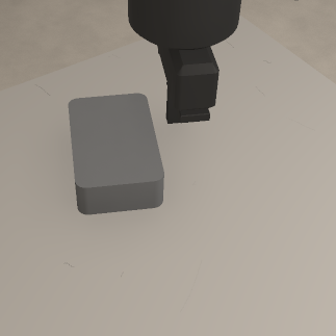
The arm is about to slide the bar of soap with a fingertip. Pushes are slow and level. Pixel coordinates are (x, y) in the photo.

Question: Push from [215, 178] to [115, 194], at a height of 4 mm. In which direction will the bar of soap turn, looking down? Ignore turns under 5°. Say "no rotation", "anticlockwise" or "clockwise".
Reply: clockwise
